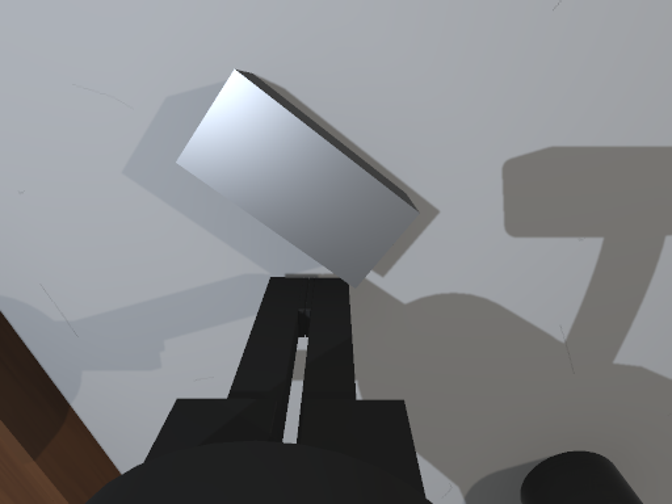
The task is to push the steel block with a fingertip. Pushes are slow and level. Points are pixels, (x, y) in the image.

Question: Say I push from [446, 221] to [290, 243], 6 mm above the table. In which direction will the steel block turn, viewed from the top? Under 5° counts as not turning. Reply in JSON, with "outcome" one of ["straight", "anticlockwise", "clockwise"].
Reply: {"outcome": "clockwise"}

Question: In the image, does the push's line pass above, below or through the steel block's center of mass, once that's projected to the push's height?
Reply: Below it

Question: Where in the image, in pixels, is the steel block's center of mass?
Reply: [303, 179]

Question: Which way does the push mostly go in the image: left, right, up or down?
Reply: left
